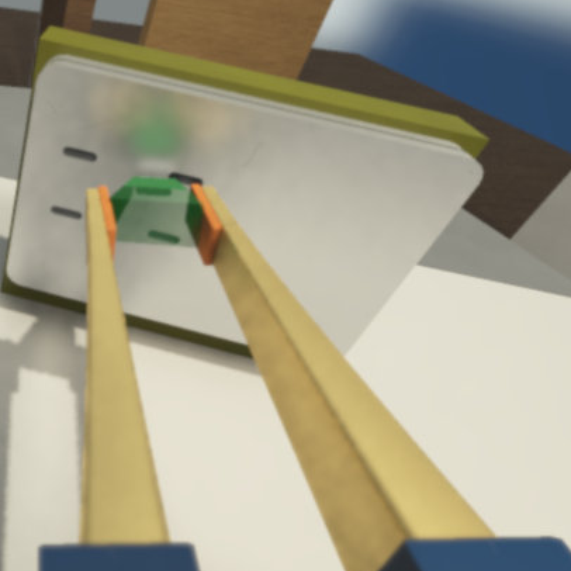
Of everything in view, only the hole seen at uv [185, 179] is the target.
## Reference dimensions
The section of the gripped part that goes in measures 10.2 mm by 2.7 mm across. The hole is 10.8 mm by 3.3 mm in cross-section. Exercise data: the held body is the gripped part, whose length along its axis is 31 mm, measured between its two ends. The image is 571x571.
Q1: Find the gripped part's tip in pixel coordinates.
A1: [153, 180]
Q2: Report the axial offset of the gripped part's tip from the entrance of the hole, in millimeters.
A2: 2.1 mm
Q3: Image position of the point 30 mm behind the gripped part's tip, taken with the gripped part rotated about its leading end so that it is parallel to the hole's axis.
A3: [152, 236]
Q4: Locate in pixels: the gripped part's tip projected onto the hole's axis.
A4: [185, 183]
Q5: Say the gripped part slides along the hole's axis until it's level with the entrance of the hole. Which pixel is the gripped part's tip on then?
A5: [153, 177]
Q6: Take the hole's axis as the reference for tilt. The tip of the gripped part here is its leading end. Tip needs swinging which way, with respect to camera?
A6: Toward the camera.
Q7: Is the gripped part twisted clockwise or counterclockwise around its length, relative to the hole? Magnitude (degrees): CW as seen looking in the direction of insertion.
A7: counterclockwise, 12 degrees
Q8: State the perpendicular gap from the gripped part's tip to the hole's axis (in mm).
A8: 9.6 mm
